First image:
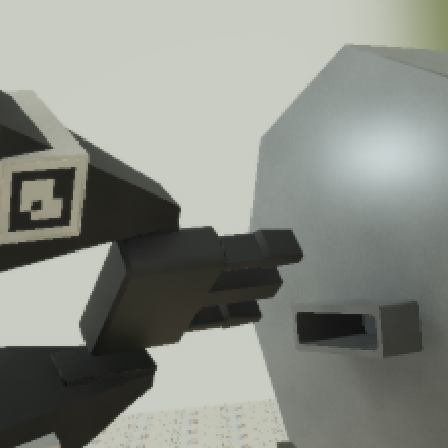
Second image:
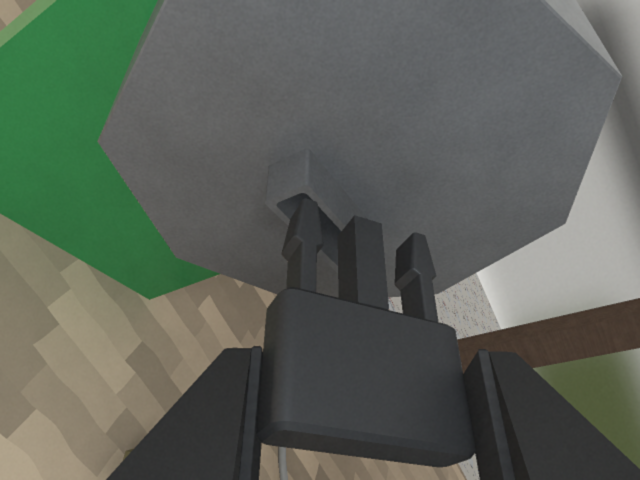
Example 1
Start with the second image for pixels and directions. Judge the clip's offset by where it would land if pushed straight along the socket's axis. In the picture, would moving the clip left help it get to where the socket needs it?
Yes
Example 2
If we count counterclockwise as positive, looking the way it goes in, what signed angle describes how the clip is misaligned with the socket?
34°
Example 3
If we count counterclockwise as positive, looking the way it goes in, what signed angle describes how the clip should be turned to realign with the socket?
-34°
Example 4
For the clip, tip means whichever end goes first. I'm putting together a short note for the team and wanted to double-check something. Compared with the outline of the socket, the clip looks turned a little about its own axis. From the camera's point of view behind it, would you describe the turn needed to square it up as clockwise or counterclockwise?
Clockwise
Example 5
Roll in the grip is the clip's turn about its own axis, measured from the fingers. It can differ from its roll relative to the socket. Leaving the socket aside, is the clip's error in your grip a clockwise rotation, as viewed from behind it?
Yes
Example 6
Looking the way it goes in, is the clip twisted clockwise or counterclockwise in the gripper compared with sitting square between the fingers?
It's twisted clockwise in the gripper.
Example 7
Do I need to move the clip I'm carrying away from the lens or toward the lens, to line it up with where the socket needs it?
I need to move it away from the lens.
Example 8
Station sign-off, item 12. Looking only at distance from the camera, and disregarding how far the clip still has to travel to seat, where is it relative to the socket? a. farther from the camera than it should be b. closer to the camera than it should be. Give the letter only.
b
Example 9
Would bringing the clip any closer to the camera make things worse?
Yes
